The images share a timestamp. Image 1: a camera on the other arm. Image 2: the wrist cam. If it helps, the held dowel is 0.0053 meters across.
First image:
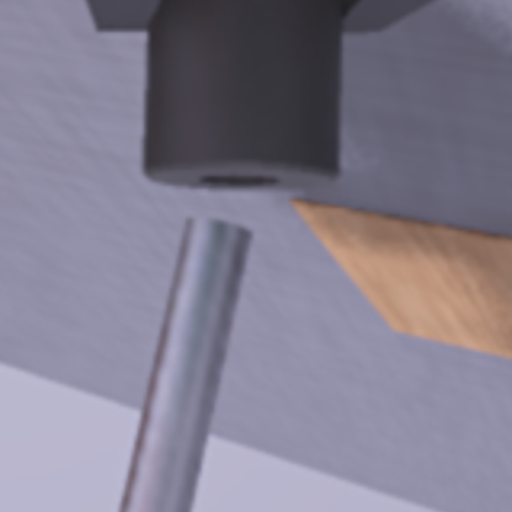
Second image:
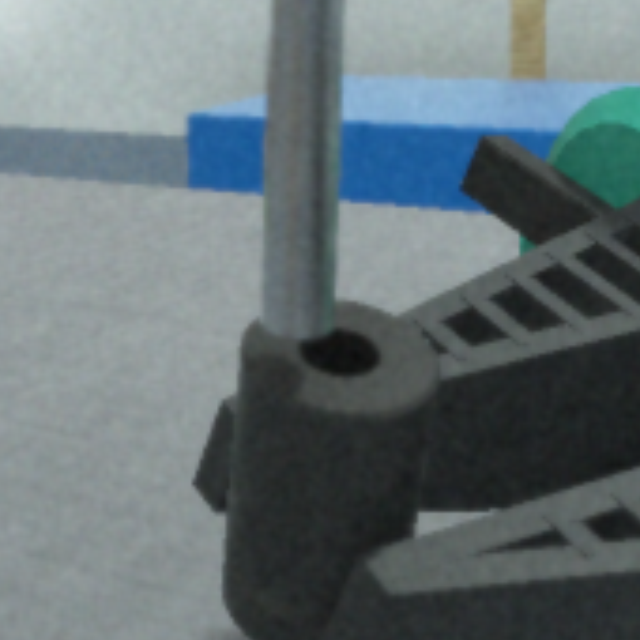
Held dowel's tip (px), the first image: (219, 227)
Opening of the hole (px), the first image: (239, 180)
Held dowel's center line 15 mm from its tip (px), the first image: (177, 412)
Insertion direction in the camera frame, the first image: [0.05, -0.99, 0.09]
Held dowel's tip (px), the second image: (297, 323)
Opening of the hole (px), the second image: (339, 351)
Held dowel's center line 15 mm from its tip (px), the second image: (302, 126)
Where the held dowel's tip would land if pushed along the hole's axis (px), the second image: (293, 360)
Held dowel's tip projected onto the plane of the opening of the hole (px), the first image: (220, 185)
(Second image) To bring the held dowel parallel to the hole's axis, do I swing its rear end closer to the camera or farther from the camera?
Closer
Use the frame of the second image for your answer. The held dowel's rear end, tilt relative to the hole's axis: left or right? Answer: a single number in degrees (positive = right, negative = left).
-4
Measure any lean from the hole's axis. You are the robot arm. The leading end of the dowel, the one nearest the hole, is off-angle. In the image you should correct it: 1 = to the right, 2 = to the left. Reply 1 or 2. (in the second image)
2
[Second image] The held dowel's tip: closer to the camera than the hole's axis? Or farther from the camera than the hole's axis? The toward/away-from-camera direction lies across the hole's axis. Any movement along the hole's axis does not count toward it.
Closer
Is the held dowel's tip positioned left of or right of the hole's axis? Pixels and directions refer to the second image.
Left
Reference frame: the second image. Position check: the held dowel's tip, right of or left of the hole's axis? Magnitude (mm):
3 mm left
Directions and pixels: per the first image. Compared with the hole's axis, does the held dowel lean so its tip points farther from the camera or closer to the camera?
Farther
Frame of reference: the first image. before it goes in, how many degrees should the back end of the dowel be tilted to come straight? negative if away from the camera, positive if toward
-7°
